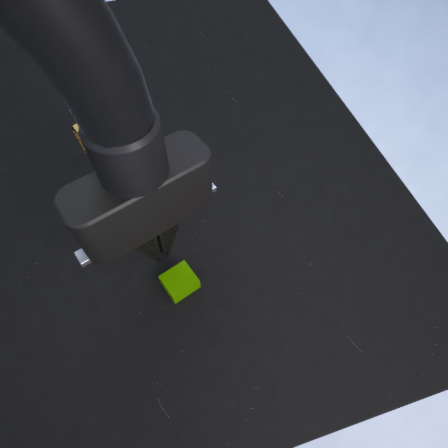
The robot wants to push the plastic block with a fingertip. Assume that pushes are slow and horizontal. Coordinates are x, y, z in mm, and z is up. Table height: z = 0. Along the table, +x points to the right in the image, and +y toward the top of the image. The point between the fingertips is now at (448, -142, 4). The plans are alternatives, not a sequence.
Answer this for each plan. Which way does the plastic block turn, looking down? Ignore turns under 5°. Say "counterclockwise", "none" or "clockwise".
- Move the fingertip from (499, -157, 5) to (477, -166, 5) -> none
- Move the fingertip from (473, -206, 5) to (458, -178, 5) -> clockwise
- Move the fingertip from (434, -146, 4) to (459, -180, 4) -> counterclockwise
